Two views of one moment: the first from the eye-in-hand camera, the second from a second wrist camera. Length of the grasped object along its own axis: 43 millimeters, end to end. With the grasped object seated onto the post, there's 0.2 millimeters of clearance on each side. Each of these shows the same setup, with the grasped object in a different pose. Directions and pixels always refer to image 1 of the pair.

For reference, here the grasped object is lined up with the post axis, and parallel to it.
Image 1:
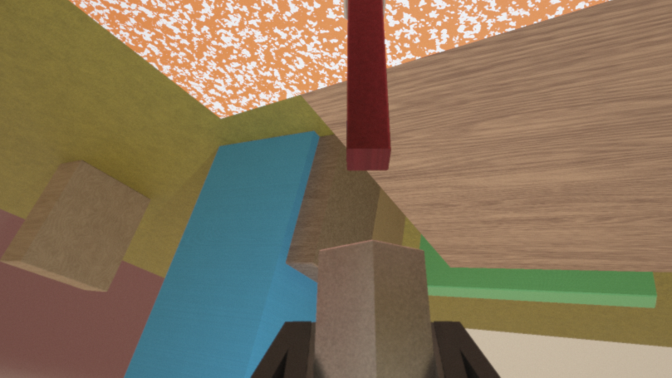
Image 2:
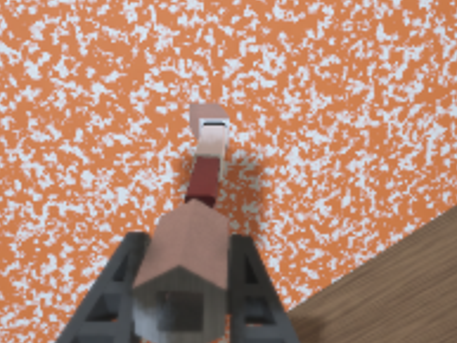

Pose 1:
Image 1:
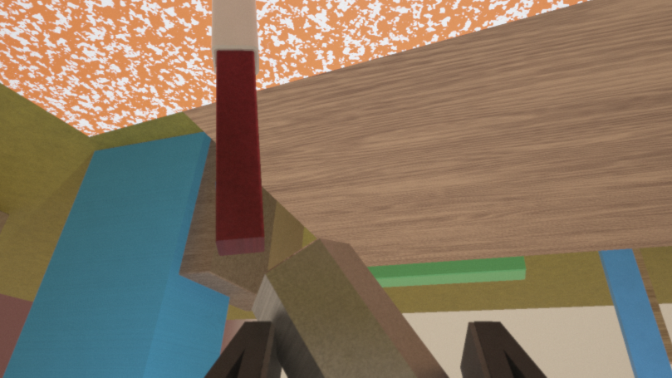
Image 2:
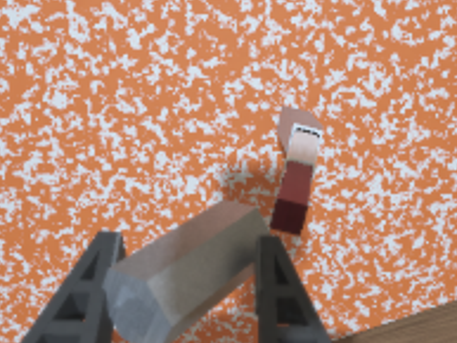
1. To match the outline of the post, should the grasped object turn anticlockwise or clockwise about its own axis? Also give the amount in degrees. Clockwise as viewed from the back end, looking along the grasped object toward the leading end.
17.3° anticlockwise
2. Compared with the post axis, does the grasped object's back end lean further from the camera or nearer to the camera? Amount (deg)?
12.8° nearer
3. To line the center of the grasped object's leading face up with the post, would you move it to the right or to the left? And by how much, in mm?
11.5 mm left
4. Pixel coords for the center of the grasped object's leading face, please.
[301, 274]
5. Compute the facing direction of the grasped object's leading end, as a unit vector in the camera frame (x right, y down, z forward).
[-0.56, -0.64, 0.53]

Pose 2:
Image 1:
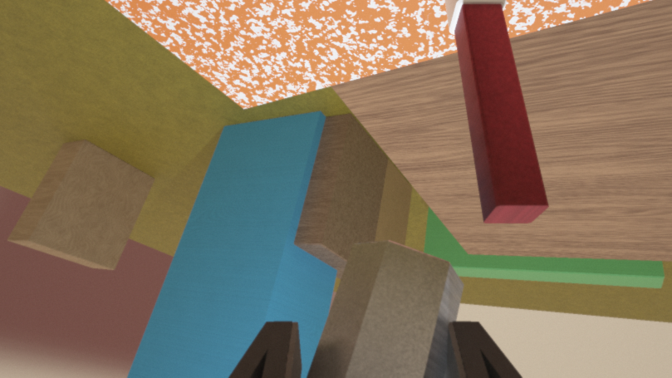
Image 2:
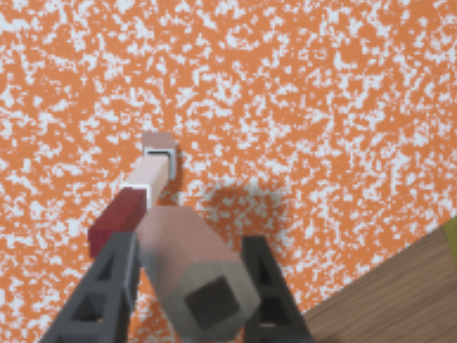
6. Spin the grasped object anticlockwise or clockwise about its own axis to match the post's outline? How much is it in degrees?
25.2° clockwise
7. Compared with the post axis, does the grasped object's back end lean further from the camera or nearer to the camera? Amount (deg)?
5.2° nearer
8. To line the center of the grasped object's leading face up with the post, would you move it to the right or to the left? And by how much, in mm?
20.5 mm right
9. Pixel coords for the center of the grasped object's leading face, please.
[408, 262]
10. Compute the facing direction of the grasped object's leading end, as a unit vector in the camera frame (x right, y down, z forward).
[0.33, -0.83, 0.45]

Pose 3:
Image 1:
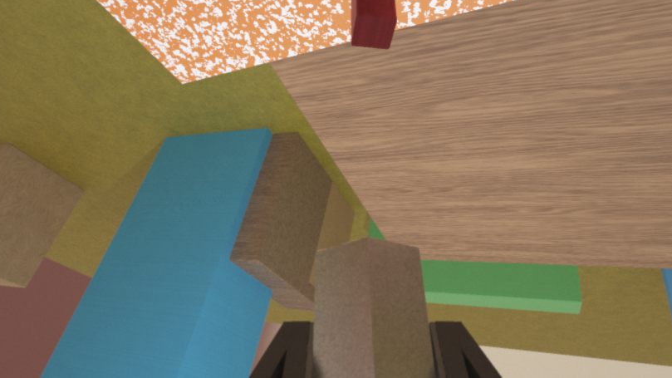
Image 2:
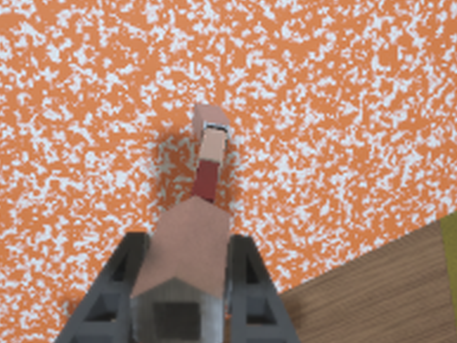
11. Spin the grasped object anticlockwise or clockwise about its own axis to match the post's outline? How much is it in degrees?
9.3° clockwise
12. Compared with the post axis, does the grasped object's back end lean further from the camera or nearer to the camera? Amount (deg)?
3.7° nearer
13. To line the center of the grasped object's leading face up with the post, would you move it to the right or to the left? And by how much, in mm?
3.1 mm right
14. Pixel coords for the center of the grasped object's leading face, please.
[367, 260]
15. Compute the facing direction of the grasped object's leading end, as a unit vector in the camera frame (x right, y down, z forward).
[-0.03, -0.80, 0.59]
